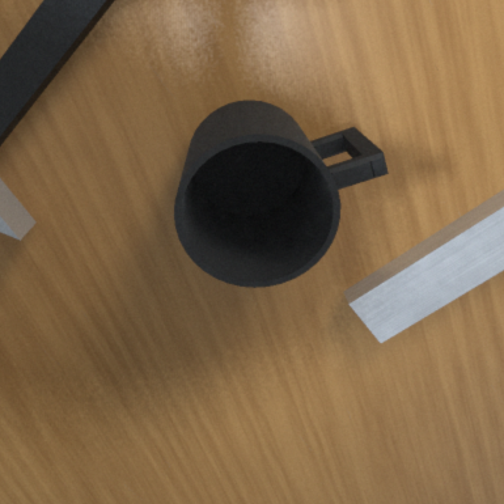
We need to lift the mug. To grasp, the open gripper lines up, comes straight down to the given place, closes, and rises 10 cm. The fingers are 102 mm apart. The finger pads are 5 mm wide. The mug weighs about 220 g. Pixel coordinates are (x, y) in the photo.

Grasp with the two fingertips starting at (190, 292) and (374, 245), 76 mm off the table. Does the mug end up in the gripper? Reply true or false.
false
